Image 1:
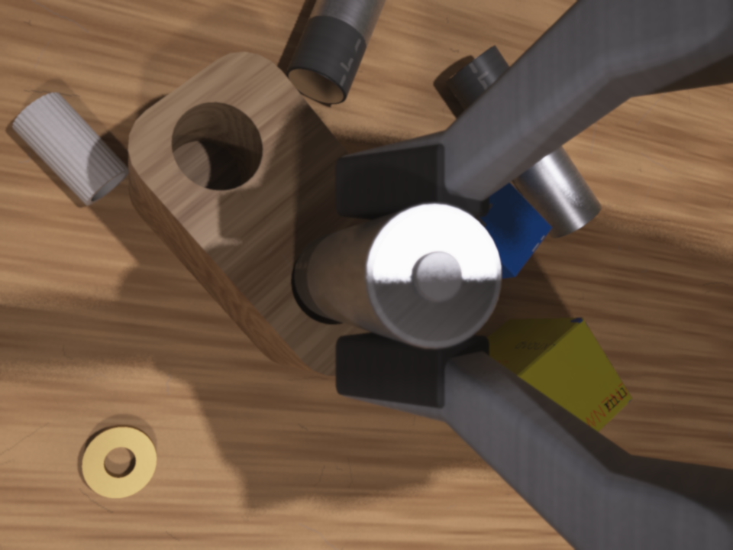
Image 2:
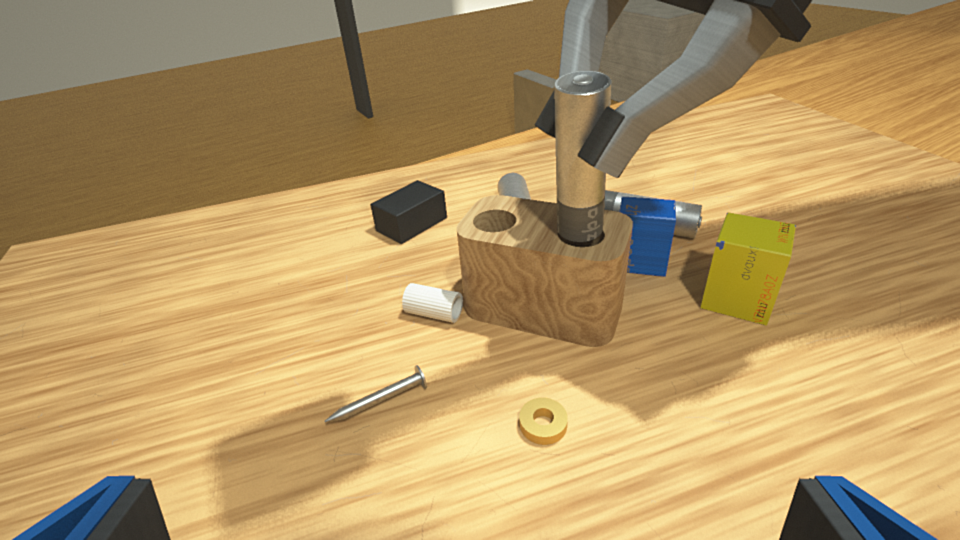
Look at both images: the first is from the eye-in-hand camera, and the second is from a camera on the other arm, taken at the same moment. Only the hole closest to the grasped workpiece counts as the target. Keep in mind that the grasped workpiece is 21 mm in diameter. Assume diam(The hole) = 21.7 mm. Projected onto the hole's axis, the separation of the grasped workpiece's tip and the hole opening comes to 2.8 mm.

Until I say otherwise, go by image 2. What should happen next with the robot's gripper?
Swing the grasped workpiece's rear end 7° further from the camera, pivoting on its tip. Shift the grasped workpiece 0.08 cm to the right and 0.09 cm nearer to the camera. Then slide it straight in.
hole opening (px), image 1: (333,281)
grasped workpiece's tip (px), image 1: (336,276)
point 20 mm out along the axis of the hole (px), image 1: (359,275)
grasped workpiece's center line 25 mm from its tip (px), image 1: (360,276)
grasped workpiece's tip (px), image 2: (579,228)
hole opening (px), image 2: (581,234)
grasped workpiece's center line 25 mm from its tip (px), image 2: (580,182)
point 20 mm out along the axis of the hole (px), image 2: (583,196)
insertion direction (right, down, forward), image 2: [0.07, 0.81, 0.59]
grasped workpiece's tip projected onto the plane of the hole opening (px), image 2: (579,233)
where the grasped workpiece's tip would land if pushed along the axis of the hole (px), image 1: (332,277)

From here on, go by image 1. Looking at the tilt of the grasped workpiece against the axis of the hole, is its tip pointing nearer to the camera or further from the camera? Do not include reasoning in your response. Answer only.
further

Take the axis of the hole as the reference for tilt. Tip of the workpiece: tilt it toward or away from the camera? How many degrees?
Toward, 6°

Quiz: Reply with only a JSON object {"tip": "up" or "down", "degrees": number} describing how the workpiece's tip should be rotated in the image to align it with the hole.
{"tip": "down", "degrees": 3}
